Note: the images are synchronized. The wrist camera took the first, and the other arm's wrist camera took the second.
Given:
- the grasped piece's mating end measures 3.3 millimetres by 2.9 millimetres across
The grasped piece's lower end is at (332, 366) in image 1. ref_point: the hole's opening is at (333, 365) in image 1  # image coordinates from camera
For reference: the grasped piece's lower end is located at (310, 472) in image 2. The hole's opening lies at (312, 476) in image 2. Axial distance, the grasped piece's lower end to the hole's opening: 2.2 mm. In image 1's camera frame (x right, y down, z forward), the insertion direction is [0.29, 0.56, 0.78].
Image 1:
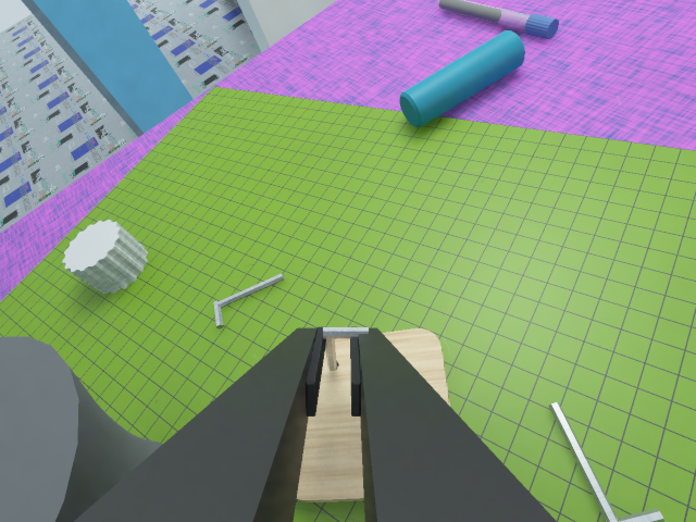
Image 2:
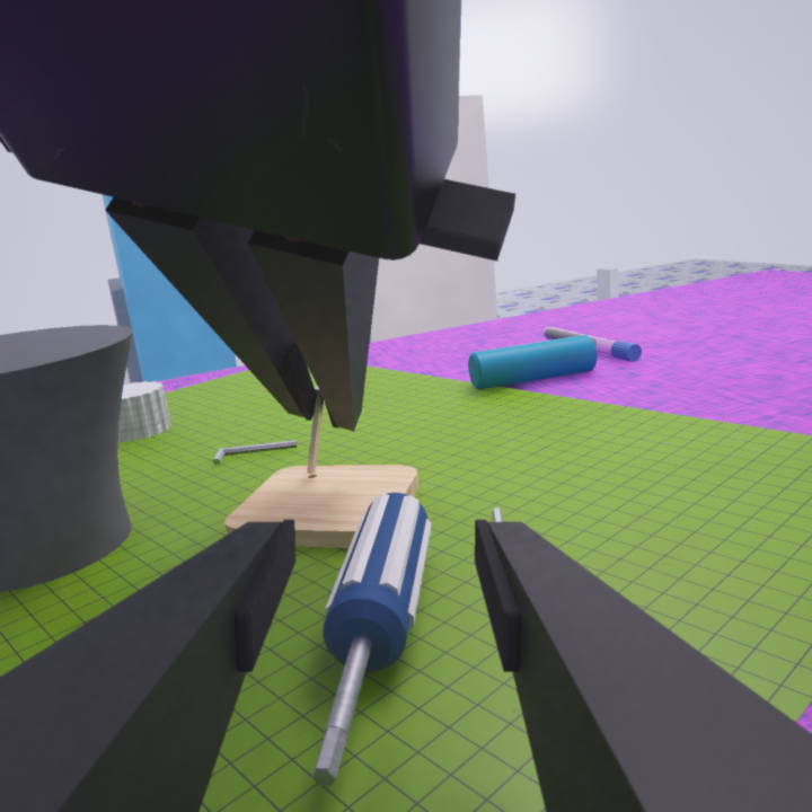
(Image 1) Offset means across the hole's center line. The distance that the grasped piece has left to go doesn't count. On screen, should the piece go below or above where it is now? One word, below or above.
above
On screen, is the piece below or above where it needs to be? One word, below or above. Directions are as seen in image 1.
below
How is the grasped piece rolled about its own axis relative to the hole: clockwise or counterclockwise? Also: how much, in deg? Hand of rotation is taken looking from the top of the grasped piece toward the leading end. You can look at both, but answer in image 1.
Can't tell exactly from this view: probably between 8.0° clockwise and 22.0° counterclockwise. I'd look again from closer, or from another side.
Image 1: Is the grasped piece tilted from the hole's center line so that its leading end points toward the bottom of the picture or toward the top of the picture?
up
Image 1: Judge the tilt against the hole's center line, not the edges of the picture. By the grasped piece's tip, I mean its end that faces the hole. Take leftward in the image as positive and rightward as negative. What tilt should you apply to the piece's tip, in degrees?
-16.7°
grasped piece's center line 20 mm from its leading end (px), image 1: (330, 348)
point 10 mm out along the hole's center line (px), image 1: (324, 354)
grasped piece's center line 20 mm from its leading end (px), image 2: (316, 424)
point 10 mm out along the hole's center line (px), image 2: (308, 451)
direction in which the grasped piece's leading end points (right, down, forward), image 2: [-0.16, 0.89, 0.43]
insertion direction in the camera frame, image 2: [0.10, 0.95, 0.29]
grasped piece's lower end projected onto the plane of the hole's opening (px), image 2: (311, 477)
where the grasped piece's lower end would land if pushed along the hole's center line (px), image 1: (334, 369)
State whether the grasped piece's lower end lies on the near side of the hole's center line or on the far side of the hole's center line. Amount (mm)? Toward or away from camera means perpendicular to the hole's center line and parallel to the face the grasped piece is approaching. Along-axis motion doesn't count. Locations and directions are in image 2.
1.4 mm to the near side
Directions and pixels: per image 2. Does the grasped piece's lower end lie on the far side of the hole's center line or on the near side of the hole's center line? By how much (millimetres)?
1.4 mm to the near side
